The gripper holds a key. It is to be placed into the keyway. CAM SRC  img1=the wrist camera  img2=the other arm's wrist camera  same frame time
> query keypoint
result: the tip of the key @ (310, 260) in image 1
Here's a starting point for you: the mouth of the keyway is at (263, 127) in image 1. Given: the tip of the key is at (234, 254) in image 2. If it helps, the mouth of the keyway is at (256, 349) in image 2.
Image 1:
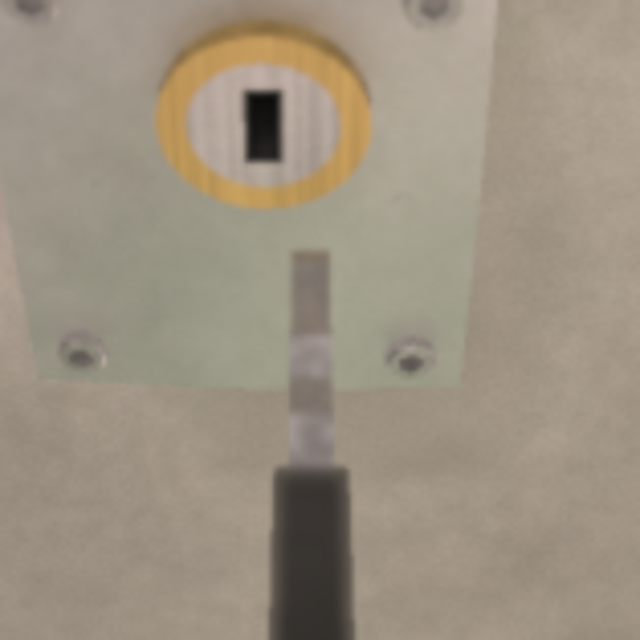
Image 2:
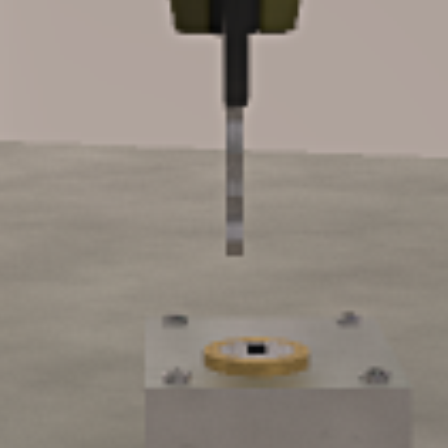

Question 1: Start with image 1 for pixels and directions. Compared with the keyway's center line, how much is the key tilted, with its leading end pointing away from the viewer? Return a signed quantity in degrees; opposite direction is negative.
0
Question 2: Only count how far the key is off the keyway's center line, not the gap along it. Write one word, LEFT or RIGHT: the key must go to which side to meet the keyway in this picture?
LEFT
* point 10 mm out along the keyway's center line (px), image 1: (259, 201)
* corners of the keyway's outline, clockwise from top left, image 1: (242, 89), (282, 90), (283, 163), (245, 163)
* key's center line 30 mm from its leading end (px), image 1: (311, 602)
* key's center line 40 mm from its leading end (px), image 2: (234, 21)
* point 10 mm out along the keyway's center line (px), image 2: (257, 294)
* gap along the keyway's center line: 17.0 mm
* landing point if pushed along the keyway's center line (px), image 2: (233, 349)
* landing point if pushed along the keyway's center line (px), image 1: (310, 128)
